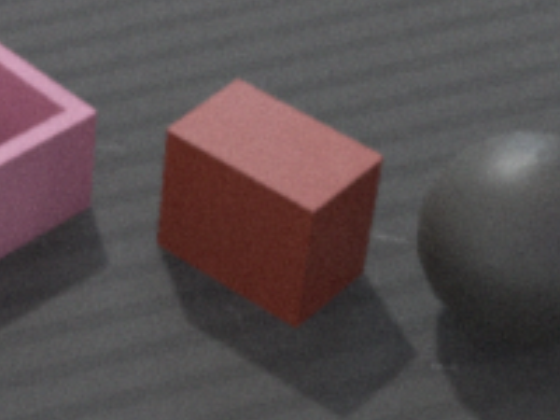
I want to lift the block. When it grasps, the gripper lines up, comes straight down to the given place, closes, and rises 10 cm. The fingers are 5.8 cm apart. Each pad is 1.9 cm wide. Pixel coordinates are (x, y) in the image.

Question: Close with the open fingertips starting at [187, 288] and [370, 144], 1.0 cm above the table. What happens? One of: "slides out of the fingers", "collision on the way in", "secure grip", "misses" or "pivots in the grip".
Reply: secure grip
